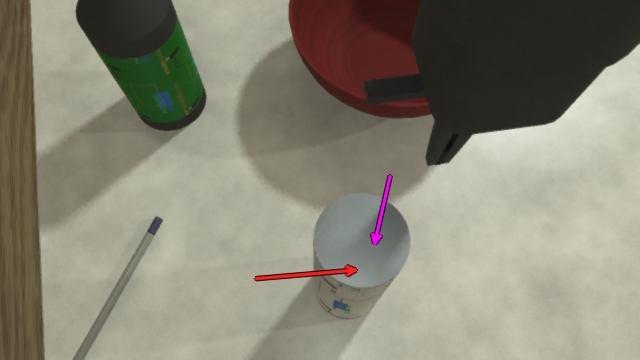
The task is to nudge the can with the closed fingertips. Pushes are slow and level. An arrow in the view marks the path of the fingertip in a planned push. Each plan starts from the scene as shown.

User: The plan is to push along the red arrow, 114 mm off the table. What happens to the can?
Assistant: It starts to tip over.

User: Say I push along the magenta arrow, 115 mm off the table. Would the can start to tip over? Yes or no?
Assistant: Yes

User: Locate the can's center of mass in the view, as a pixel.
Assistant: [353, 266]
